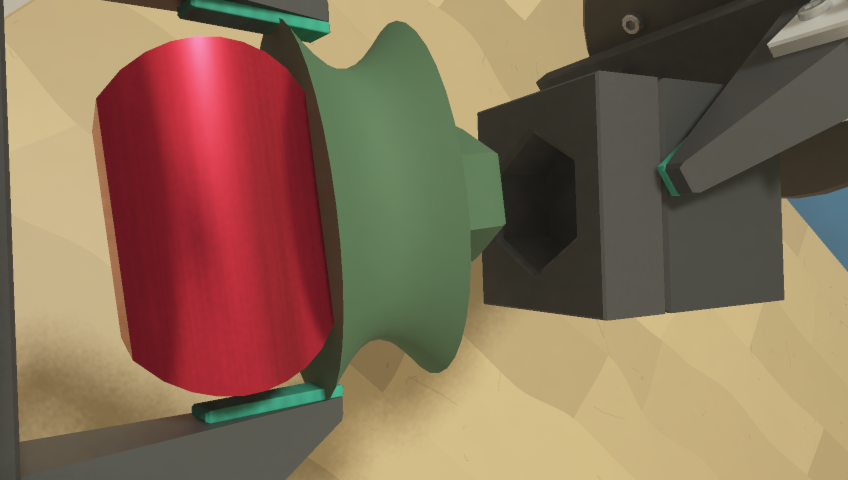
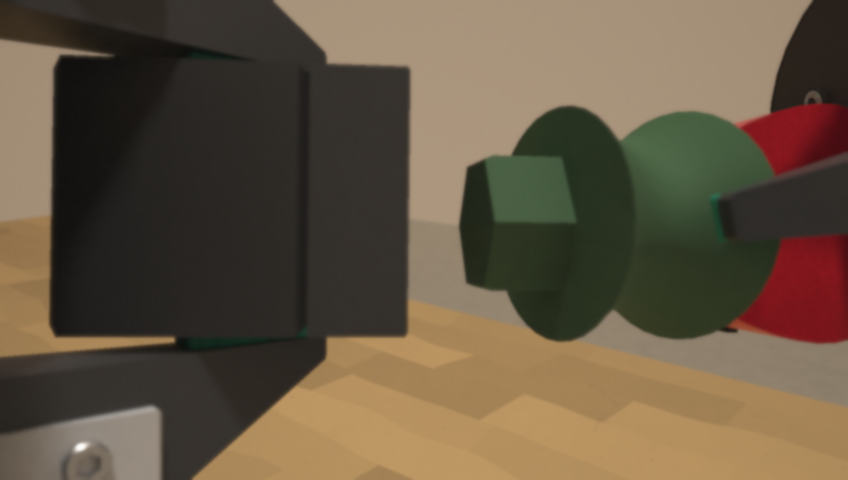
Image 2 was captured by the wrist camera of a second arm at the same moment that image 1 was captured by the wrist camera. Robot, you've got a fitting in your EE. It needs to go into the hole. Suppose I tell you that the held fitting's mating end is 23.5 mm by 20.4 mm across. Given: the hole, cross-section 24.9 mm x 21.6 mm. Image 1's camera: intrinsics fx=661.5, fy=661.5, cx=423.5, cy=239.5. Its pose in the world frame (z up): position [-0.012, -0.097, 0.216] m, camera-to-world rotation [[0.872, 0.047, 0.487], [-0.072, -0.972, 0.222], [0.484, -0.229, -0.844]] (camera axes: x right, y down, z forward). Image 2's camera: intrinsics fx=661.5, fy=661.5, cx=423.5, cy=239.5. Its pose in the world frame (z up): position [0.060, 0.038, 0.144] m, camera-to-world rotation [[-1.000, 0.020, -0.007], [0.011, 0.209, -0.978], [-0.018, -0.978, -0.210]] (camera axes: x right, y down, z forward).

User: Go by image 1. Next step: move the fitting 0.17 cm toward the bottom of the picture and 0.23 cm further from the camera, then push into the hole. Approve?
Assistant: Not yet. That move goes the wrong way. Swing the fitting's rear end 5.4° toward the top of the picture, pivoting on its tip. Shift the fitting 0.17 cm toward the bottom of the picture and 0.23 cm nearer to the camera. Then push it straight in.
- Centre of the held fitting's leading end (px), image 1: (470, 193)
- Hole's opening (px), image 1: (532, 202)
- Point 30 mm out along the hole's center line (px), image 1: (377, 204)
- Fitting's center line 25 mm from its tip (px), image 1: (335, 208)
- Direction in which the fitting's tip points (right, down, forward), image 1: [0.88, -0.13, 0.46]
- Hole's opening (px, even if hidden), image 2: (401, 209)
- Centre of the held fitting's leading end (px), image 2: (474, 224)
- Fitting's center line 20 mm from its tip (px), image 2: (593, 225)
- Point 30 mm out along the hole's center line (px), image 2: (585, 212)
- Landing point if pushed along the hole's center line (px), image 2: (402, 223)
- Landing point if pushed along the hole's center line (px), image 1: (524, 193)
